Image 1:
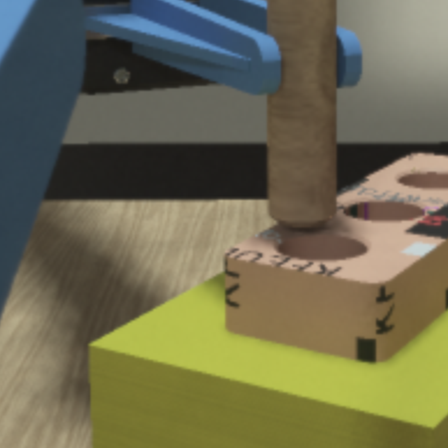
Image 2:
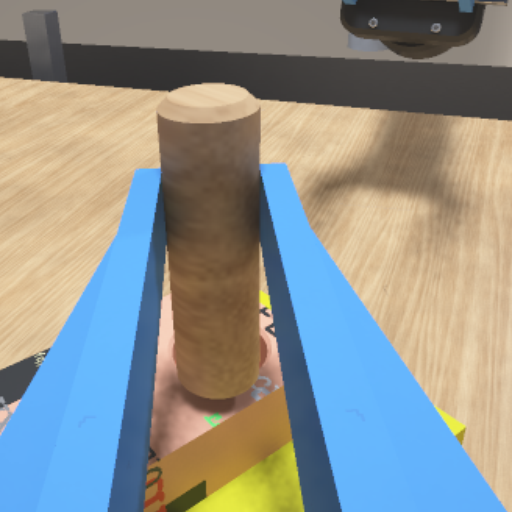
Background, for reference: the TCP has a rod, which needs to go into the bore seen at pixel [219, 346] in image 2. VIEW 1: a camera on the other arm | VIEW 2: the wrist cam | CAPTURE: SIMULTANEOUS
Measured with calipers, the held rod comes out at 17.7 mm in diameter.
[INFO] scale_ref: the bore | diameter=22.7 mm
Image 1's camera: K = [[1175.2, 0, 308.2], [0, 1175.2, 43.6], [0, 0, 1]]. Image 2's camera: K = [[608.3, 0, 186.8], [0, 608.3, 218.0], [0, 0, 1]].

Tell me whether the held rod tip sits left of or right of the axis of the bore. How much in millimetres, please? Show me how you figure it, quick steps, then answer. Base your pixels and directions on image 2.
Tip at [218, 376], bore at [219, 346]
Gap along the axis ≈ 2.9 mm
Pushed straight in, it lands at [218, 386]
Its miss has a component of 2.2 px left
Scale that way ≈ 4.39 px/mm
Offset = 2.2 / 4.39 = 0.5 mm
Final answer: left, 0.5 mm
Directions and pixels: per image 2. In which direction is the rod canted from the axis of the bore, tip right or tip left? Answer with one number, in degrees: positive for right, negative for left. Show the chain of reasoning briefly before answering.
Tip at [218, 376]
50 mm back along its center line: [210, 161]
If it were straight, that would be at [210, 161]
The difference has a component of 0.0 px right
At about 5.63 px/mm, that's 0.0 / 5.63 = 0.0 mm
Its rear end leans asin(0.0 / 50) = 0° that way
Final answer: 0
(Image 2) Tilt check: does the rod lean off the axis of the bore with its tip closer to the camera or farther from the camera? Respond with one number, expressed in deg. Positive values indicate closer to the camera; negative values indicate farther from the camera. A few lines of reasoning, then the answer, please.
Tip at [218, 376]
50 mm back along its center line: [210, 161]
If it were straight, that would be at [210, 161]
The difference has a component of 0.0 px farther from the camera
At about 2.17 px/mm, that's 0.0 / 2.17 = 0.0 mm
Its rear end leans asin(0.0 / 50) = 0° that way
Final answer: 0
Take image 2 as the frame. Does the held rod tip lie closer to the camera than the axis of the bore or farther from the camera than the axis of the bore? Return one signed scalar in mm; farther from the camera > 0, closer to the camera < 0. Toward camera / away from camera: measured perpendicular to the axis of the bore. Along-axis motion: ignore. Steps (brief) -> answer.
Image 2: tip at [218, 376], bore at [219, 346]
Image 1: tip at [302, 219], bore at [322, 245]
Let g be the gap along the axis, d the offset away from image 2's camera, and s the offset to the right in image 2
s ≈ -0.5 mm
In image 2 it looks -6.3 mm out along the axis: 0.77 g + 0.64 d = -6.3
In image 1 it looks 6.5 mm out along the axis: 0.95 g - 0.28 d - 0.13 s = 6.5
Solving: g = 2.9 mm, d = -13.3 mm
Final answer: -13.3
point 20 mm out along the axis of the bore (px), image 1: [322, 166]
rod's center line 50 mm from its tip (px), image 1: [301, 28]
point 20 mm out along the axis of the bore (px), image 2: [216, 275]
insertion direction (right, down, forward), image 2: [0.05, 0.88, 0.47]
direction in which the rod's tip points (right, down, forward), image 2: [0.05, 0.88, 0.47]
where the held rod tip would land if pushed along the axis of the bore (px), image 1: [302, 230]
